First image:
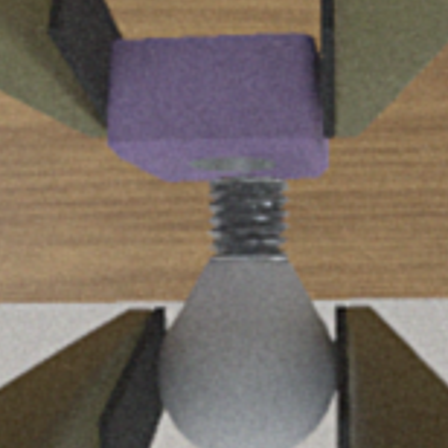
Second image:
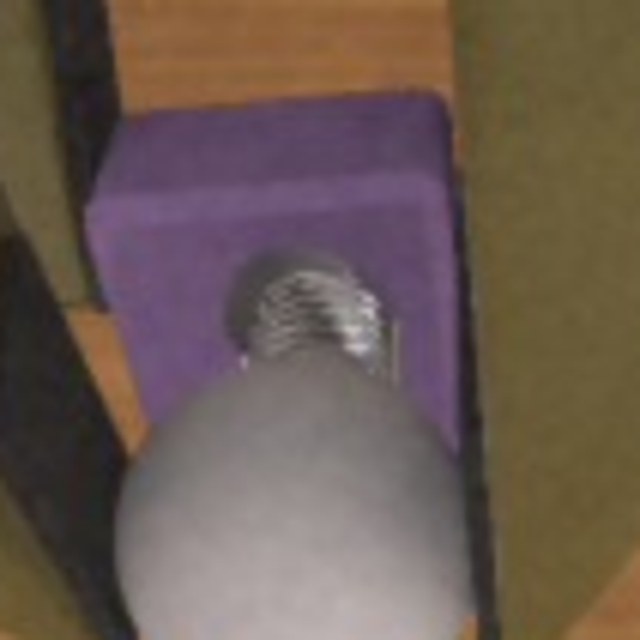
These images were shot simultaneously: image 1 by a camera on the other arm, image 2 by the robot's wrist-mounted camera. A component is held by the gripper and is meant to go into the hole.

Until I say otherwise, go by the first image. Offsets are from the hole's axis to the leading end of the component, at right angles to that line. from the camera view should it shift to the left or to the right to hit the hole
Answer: to the left
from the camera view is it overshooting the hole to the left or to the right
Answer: to the right
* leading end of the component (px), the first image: [248, 181]
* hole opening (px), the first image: [233, 164]
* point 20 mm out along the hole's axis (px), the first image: [233, 302]
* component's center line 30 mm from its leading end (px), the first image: [248, 390]
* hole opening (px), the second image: [301, 317]
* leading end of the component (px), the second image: [327, 331]
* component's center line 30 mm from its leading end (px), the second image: [296, 573]
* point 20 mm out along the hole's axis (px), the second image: [280, 466]
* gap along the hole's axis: 2 mm
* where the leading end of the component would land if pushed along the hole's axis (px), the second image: [329, 314]
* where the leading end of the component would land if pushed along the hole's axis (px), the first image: [248, 164]
